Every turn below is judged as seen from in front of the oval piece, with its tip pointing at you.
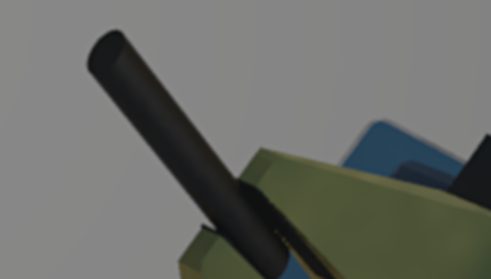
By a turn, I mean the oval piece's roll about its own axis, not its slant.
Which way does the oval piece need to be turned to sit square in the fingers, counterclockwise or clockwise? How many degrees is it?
Clockwise, 18.5°

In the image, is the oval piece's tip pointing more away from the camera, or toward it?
Toward

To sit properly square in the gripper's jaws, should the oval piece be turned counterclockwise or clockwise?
Clockwise
